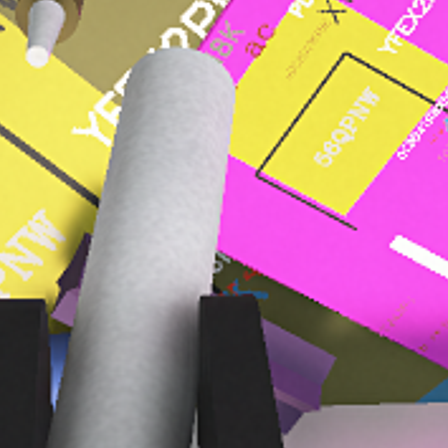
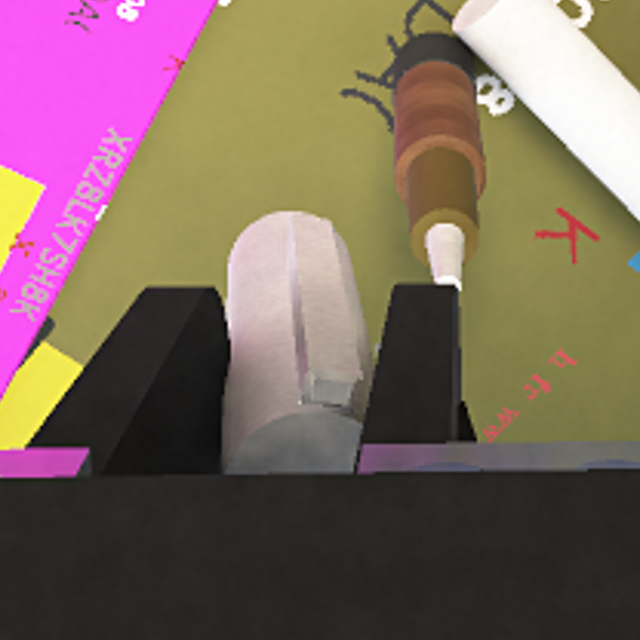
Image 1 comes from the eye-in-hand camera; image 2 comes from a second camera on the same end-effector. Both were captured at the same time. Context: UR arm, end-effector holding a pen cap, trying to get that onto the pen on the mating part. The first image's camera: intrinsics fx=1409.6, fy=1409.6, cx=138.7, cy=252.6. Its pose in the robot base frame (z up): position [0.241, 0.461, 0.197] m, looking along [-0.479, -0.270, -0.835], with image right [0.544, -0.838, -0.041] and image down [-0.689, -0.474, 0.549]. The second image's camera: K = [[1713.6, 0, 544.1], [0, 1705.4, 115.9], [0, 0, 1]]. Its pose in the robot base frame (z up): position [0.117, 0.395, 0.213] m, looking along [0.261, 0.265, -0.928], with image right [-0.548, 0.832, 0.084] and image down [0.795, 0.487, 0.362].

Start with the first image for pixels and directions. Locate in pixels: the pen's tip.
(37, 56)
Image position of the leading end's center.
(180, 90)
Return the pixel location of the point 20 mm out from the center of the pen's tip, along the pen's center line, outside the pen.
(15, 150)
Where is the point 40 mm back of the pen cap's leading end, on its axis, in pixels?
(130, 379)
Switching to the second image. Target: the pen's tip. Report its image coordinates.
(448, 286)
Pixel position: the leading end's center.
(289, 268)
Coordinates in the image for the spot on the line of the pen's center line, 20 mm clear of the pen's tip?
(455, 391)
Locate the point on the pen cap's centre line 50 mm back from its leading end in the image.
(308, 465)
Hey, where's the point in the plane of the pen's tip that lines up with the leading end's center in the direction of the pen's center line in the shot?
(290, 263)
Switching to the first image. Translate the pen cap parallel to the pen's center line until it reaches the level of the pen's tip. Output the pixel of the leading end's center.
(180, 85)
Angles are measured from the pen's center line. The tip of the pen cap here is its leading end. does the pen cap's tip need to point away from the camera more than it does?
yes
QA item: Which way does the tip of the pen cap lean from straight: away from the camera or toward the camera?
The tip leans 11° toward the camera.
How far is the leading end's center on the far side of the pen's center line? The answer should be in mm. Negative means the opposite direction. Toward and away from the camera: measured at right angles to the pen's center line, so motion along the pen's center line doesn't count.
1.0
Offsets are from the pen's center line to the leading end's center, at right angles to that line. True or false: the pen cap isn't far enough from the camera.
False
